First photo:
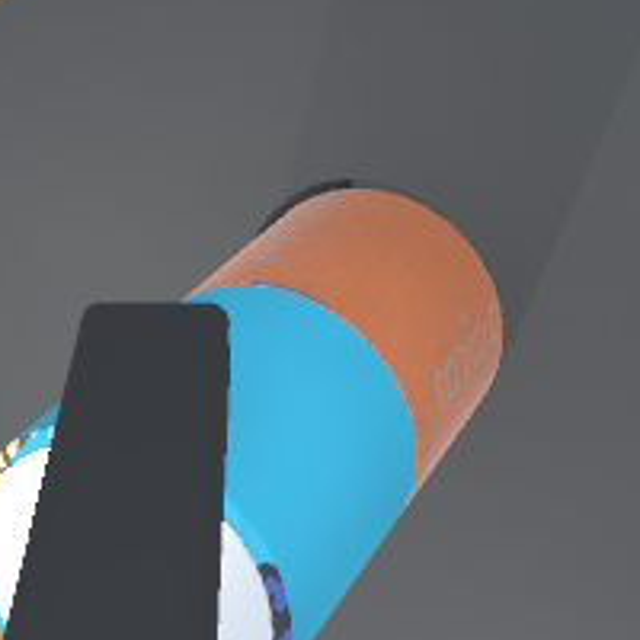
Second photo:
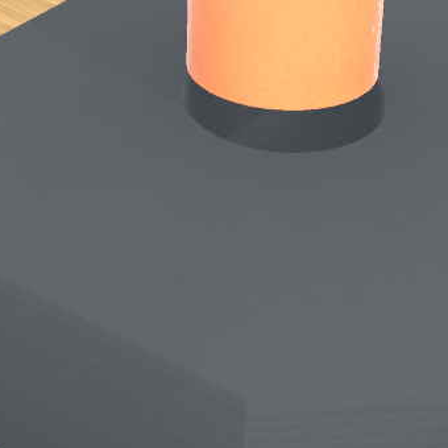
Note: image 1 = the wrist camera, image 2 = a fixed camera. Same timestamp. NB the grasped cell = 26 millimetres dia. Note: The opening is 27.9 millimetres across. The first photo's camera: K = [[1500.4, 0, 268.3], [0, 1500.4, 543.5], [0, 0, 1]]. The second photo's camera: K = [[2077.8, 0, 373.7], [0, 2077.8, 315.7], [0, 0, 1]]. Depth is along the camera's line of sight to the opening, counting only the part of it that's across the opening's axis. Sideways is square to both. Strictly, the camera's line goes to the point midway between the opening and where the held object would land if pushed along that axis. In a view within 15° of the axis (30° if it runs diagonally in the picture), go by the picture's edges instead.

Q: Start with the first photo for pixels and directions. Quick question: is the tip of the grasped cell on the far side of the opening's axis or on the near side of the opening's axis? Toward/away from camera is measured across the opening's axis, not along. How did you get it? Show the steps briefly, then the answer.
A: The first photo: tip at (373, 319), opening at (369, 316)
The second photo: tip at (282, 69), opening at (285, 97)
Let g be the gap along the axis, d the offset away from the first photo's camera, and s the offset downward in the first photo
s ≈ 0.4 mm
In the first photo it looks -0.1 mm out along the axis: 0.58 g + 0.81 d = -0.1
In the second photo it looks 3.7 mm out along the axis: 0.86 g - 0.46 d + 0.22 s = 3.7
Solving: g = 3.0 mm, d = -2.3 mm
Final answer: Near side

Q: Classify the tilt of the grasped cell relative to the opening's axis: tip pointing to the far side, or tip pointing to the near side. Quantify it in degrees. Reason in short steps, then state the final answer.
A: Tip at (373, 319)
30 mm back along its center line: (240, 462)
If it were straight, that would be at (218, 470)
The difference has a component of 20.9 px to the near side
At about 8.92 px/mm, that's 20.9 / 8.92 = 2.3 mm
Its back end leans asin(2.3 / 30) = 4° that way, so its tip points to the far side
Final answer: Far side, 4°
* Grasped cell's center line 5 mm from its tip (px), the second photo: (284, 35)
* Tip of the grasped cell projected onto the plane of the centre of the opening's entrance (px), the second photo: (281, 89)
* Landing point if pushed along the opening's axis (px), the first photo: (386, 306)

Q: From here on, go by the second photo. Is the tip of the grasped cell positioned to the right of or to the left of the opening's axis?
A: Left

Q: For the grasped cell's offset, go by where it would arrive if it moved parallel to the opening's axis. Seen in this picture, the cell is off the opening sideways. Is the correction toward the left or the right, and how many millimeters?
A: Toward the right, 0.6 mm
